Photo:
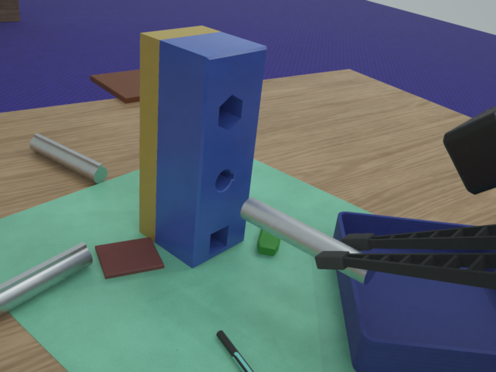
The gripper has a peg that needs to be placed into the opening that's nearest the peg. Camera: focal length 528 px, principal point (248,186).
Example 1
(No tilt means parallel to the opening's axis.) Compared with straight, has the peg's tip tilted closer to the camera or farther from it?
Closer to the camera.

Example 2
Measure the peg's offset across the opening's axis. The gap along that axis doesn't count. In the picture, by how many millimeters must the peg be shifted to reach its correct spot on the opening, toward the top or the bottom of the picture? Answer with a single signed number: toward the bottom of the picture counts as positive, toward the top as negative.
-7.8 mm
